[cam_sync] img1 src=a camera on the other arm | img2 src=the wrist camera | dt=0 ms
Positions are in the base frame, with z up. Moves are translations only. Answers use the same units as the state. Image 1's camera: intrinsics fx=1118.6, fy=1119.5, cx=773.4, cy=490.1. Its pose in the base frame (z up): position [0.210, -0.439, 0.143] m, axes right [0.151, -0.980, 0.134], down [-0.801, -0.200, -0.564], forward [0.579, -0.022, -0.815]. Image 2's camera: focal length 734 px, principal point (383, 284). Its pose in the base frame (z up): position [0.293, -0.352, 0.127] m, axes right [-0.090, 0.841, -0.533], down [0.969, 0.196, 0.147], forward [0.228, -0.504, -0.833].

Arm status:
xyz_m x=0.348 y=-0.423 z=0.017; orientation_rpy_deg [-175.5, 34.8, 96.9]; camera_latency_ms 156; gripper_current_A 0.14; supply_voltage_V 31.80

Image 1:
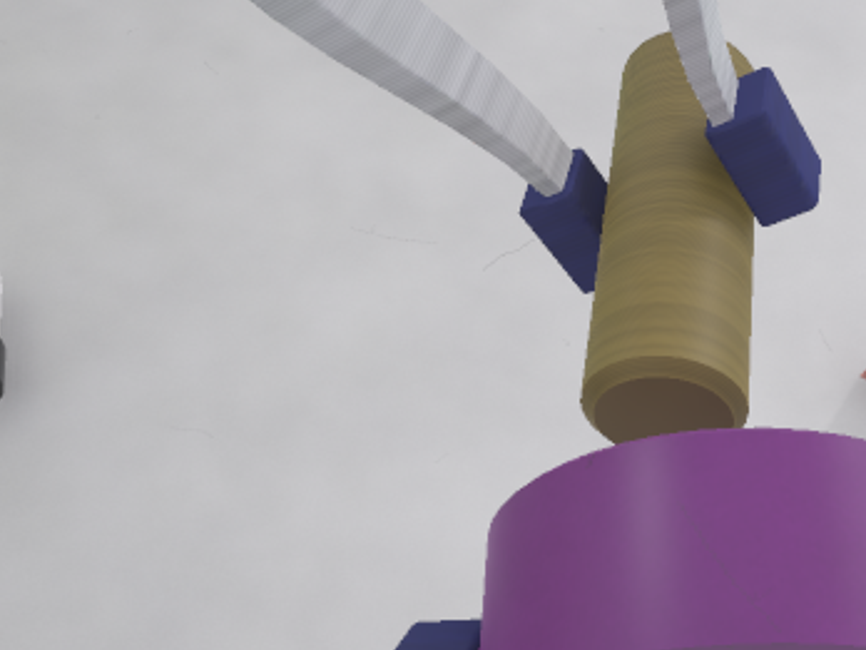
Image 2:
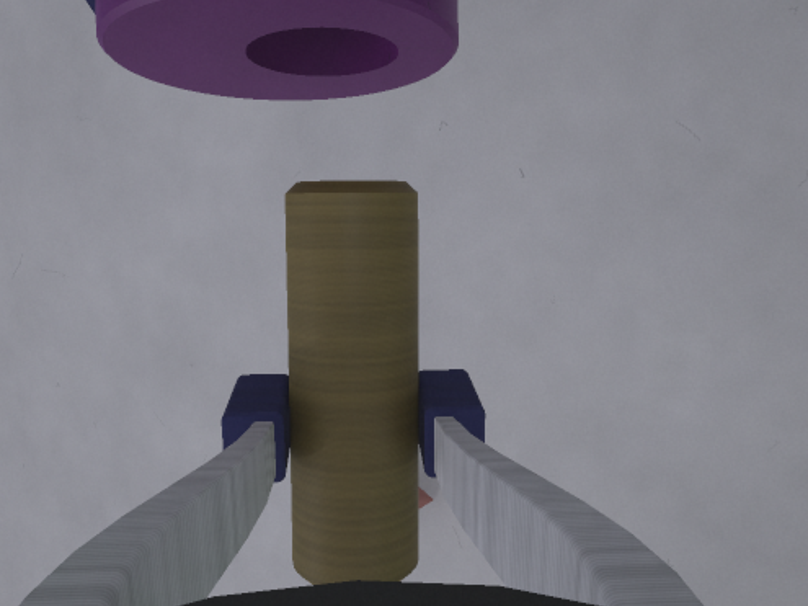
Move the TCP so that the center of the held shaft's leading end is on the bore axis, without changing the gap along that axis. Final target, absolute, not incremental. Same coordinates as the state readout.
x=0.348 y=-0.425 z=0.022
